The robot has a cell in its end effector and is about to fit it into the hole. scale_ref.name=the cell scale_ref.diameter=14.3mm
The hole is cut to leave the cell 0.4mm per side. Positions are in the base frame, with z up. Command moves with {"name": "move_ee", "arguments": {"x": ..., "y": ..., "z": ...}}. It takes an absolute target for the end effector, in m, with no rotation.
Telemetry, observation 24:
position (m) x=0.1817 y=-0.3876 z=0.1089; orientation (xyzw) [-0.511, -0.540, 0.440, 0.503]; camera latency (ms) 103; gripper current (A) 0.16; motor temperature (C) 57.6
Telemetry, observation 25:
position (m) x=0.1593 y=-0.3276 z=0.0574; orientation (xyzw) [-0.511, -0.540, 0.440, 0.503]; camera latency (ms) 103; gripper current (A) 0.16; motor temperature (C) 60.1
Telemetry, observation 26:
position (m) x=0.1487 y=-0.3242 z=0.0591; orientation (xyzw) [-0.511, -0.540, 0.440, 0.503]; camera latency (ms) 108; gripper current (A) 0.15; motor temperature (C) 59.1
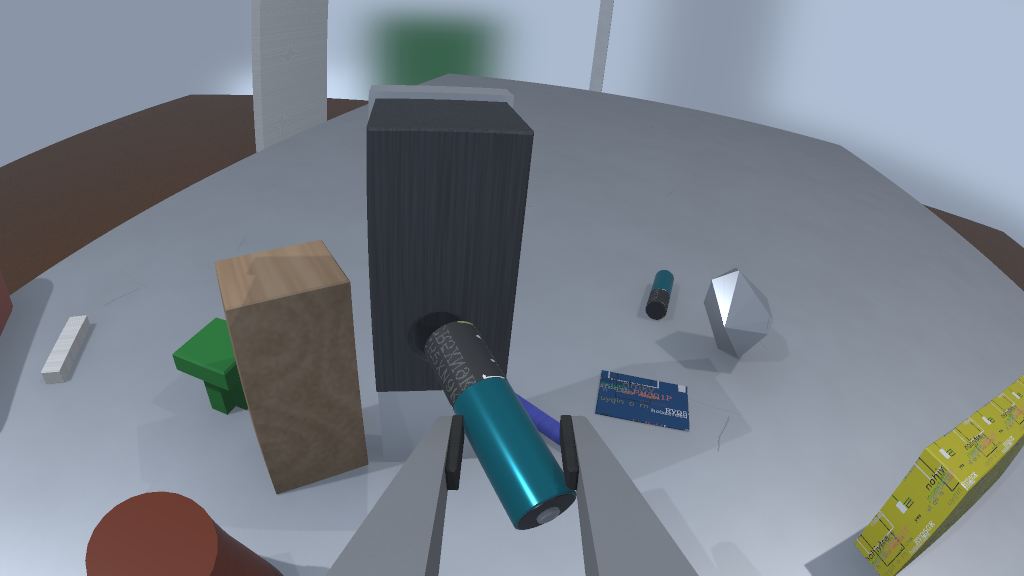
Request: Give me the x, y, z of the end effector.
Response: x=0.1487 y=-0.3242 z=0.0591
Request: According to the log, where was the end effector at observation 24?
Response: x=0.1817 y=-0.3876 z=0.1089
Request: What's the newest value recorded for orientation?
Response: [-0.511, -0.540, 0.440, 0.503]
